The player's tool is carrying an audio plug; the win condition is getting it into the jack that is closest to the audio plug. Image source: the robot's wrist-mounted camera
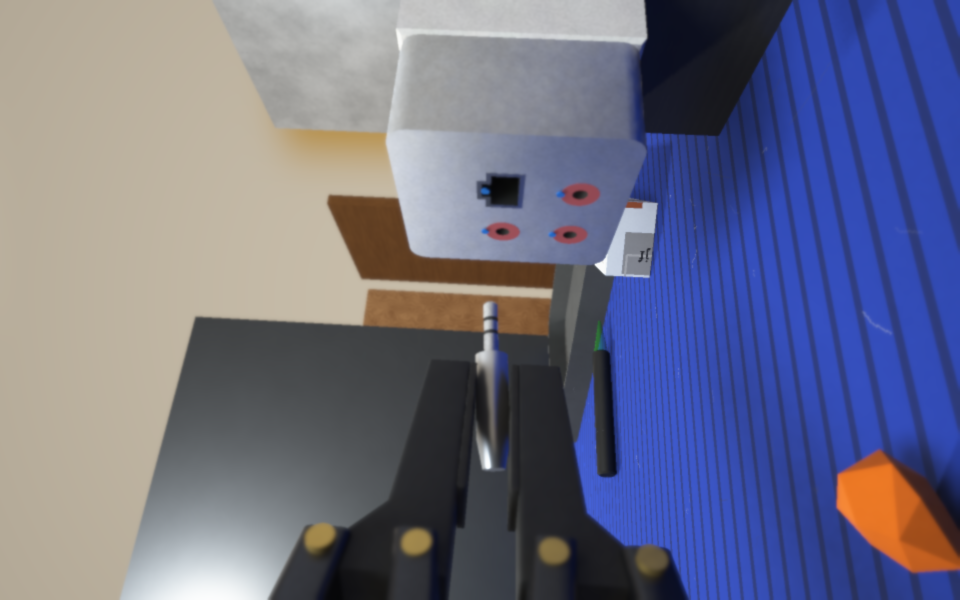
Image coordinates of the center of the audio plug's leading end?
x=490, y=303

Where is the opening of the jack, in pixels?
x=502, y=231

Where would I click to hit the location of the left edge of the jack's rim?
x=495, y=231

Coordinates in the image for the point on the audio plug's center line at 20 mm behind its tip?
x=492, y=379

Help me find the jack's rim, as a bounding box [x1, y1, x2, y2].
[495, 227, 509, 235]

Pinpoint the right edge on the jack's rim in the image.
x=509, y=232

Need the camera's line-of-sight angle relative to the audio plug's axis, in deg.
66

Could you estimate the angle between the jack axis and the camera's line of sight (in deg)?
59

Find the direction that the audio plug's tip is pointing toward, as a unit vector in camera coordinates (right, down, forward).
[-0.01, -0.91, 0.42]

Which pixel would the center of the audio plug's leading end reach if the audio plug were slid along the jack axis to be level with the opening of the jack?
x=494, y=227

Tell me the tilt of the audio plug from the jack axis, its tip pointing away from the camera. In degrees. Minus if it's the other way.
0

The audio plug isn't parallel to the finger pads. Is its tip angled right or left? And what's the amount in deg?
4° left

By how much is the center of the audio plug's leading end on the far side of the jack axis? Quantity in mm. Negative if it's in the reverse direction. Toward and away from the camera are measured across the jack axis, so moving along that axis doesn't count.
-1.8

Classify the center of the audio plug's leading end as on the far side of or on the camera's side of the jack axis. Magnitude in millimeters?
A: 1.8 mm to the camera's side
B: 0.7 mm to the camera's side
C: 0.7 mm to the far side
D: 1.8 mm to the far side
A

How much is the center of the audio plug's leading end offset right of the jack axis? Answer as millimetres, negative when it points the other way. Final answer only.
-2.2

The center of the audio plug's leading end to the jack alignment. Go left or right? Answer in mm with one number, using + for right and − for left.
2.2

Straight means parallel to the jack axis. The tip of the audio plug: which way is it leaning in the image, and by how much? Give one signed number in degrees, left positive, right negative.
4°

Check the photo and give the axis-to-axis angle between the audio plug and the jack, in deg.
4
